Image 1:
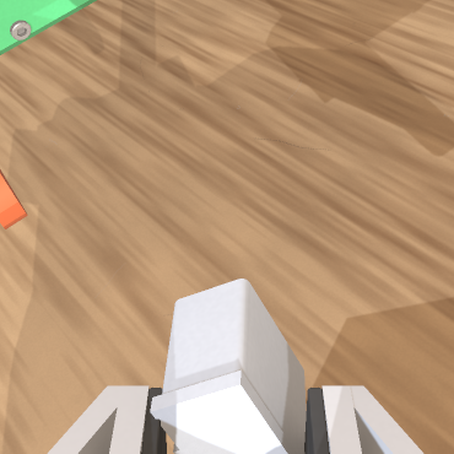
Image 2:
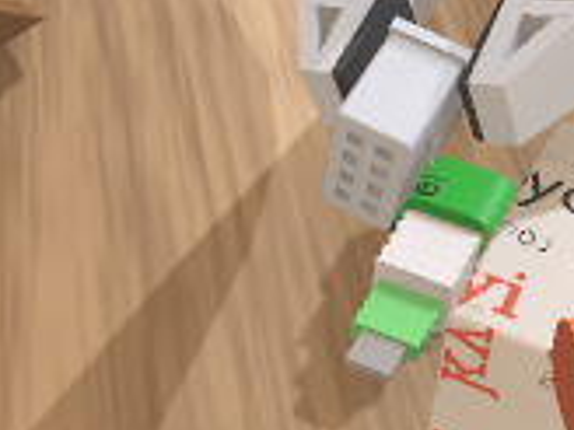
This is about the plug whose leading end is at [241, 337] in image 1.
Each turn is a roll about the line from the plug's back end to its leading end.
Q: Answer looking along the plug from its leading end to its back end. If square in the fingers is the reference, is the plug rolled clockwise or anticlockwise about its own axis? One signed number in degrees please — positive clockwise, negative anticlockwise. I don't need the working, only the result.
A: +25.9
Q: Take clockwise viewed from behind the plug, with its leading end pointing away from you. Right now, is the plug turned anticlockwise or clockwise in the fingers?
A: anticlockwise
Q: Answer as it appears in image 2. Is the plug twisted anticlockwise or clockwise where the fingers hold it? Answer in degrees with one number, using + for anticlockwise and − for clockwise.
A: -25.9
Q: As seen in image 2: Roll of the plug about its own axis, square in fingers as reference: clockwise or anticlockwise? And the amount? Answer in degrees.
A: 25.9 deg clockwise
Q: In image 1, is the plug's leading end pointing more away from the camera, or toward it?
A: away
